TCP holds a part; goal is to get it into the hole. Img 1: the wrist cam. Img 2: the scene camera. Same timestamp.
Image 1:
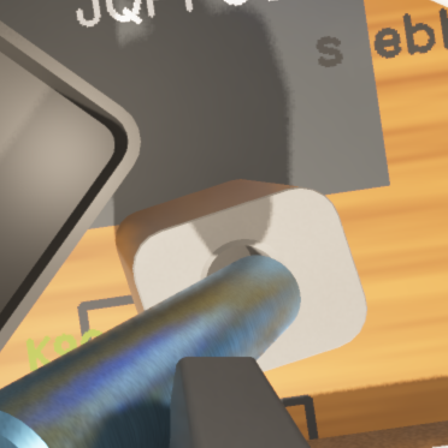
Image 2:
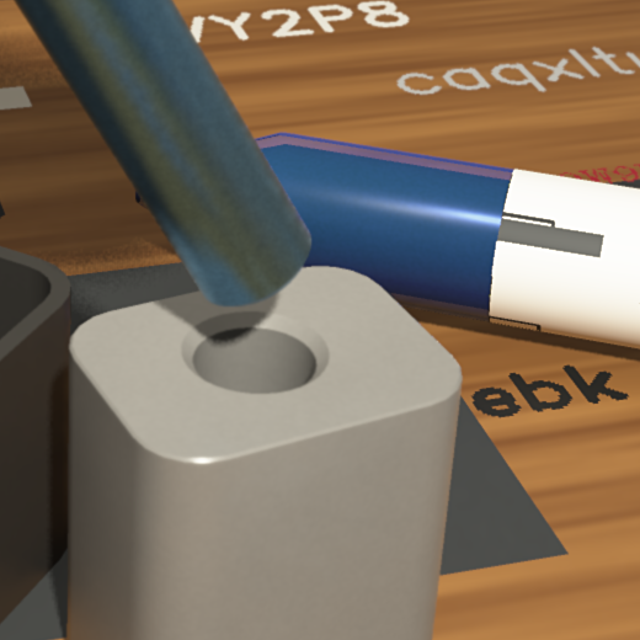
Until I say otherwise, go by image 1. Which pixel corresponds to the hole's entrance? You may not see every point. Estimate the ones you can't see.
(245, 284)
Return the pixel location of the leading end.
(261, 293)
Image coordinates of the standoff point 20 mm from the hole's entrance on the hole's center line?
(275, 305)
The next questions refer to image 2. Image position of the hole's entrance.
(255, 351)
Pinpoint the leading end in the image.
(259, 269)
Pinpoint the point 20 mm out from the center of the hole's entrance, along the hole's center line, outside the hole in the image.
(263, 205)
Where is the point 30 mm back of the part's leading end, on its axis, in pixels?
(139, 74)
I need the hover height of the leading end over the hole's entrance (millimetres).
11 mm
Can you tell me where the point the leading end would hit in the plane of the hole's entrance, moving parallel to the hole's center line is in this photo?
(255, 350)
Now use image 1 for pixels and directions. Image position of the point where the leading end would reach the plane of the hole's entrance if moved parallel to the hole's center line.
(245, 283)
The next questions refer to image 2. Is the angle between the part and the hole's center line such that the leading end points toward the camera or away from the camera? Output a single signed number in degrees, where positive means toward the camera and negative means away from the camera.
-8
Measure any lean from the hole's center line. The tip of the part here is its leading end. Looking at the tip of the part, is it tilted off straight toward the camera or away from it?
Away
